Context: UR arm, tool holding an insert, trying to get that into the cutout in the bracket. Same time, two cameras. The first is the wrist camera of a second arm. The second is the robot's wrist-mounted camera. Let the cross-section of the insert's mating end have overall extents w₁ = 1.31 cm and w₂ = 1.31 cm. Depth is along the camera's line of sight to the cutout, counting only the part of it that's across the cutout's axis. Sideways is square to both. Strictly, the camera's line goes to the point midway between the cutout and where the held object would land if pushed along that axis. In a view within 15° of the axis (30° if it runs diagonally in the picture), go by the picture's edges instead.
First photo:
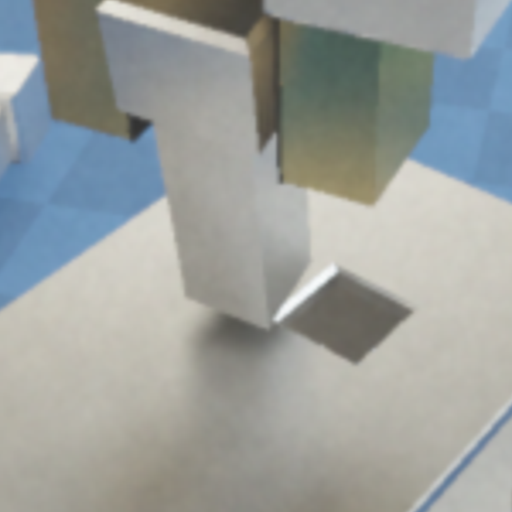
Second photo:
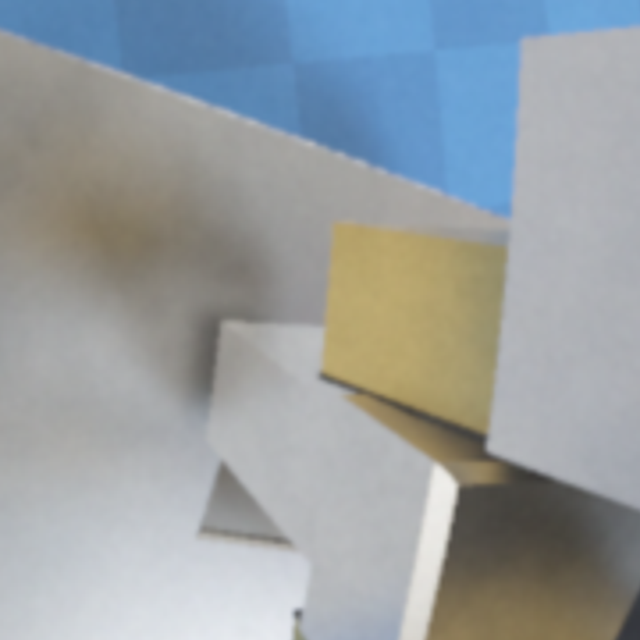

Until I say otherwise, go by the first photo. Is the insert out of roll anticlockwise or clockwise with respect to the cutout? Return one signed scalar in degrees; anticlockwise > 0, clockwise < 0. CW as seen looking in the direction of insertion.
12
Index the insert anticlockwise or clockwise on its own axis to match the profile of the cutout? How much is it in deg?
clockwise, 12°
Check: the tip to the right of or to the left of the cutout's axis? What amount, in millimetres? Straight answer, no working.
left, 13 mm
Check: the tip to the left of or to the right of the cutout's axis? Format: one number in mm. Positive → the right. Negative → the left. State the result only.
-13
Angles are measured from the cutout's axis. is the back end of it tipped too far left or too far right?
left
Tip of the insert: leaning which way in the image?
Right
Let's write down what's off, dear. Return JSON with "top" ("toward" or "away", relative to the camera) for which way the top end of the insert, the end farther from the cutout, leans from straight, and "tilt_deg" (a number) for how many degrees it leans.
{"top": "toward", "tilt_deg": 11}
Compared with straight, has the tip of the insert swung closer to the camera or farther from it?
farther
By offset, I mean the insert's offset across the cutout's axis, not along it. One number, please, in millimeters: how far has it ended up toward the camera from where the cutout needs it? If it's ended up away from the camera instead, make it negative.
-3 mm
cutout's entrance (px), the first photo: x=345, y=312
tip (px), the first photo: x=249, y=279
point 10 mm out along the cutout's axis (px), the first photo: x=346, y=257
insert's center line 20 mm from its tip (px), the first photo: x=237, y=182
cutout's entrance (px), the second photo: x=270, y=486
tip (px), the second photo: x=272, y=383
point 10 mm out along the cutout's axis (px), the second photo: x=316, y=514
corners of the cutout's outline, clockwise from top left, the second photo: x=237, y=419, x=335, y=439, x=301, y=548, x=201, y=534
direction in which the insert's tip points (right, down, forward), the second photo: [-0.20, -0.07, 0.98]
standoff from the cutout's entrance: 4 mm
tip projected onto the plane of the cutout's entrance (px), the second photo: x=254, y=376
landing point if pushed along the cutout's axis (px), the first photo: x=249, y=300
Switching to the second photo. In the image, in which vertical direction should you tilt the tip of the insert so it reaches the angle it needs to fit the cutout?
Down
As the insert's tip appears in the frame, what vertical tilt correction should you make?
Tip tilted down
